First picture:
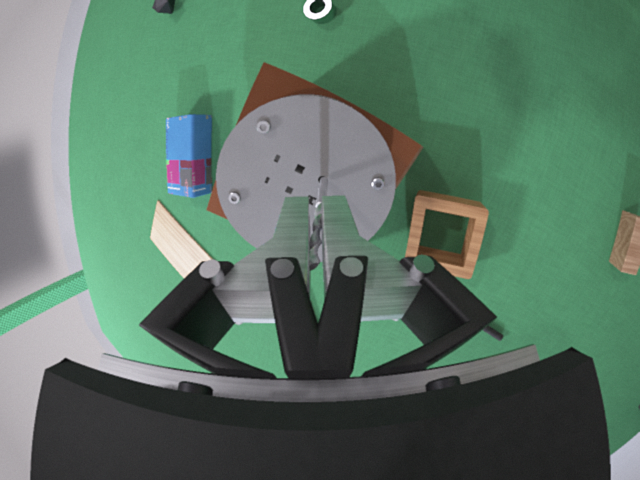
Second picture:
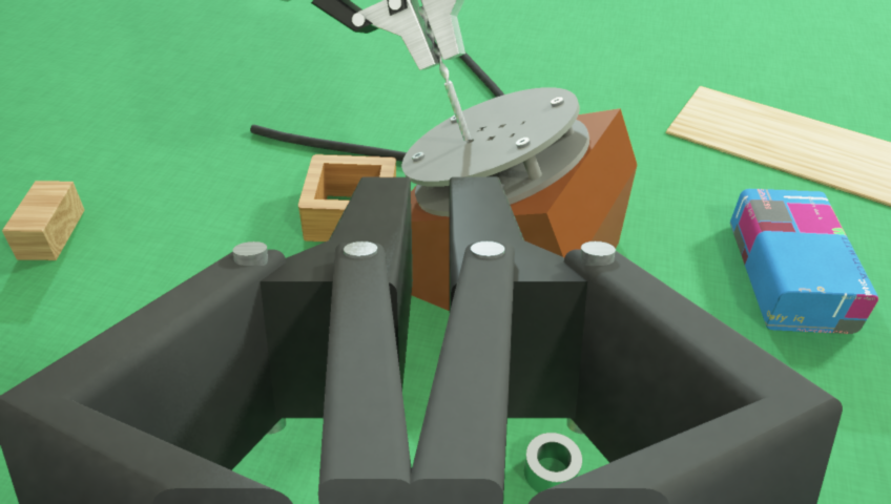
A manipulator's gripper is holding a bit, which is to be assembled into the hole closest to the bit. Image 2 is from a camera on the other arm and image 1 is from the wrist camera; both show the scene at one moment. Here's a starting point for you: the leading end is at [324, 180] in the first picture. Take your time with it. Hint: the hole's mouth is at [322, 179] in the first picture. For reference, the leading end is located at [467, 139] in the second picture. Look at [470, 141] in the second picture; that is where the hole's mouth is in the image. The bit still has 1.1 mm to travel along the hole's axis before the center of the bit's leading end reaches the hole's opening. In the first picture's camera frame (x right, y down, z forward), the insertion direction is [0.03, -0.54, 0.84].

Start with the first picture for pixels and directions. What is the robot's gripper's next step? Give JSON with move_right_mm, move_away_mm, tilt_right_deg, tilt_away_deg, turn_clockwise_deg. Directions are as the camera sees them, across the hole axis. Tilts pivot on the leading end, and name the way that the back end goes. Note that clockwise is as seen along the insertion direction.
{"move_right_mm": -0.8, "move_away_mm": 0.2, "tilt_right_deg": 3, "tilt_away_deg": 0, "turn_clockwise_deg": 0}
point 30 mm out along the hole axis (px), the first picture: [322, 214]
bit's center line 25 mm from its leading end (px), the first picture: [320, 207]
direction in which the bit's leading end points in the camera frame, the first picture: [0.08, -0.53, 0.84]
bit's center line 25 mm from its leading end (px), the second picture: [447, 82]
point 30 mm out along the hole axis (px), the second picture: [442, 73]
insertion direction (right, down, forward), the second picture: [0.37, 0.81, 0.46]
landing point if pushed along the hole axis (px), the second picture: [468, 142]
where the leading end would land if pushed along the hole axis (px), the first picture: [324, 179]
